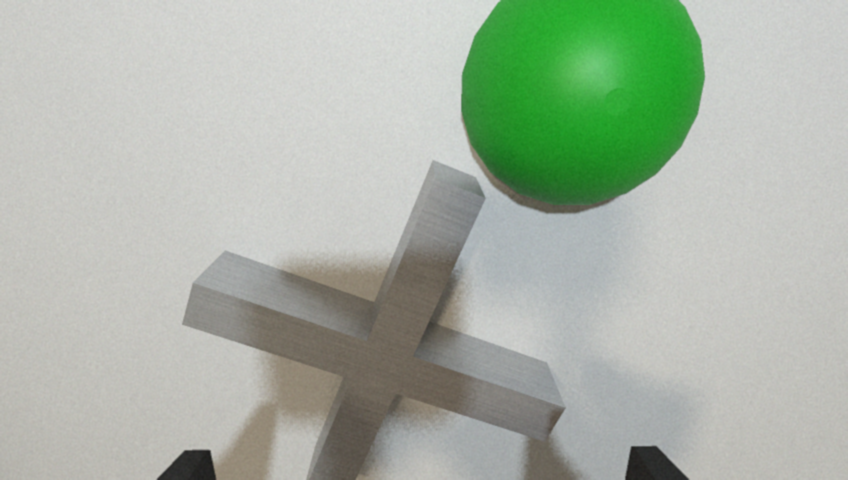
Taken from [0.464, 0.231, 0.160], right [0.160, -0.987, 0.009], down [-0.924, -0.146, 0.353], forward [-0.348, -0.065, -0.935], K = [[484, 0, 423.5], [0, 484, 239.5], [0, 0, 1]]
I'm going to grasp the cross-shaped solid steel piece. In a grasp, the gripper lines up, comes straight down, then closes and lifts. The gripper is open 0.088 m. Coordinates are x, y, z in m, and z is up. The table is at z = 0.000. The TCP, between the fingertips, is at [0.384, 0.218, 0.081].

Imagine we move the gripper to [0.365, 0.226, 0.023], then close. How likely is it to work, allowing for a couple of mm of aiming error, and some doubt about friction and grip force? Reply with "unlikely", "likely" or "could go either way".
could go either way

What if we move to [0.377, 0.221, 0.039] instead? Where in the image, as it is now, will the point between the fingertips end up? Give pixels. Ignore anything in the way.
[405, 371]

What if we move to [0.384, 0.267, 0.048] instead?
[238, 346]
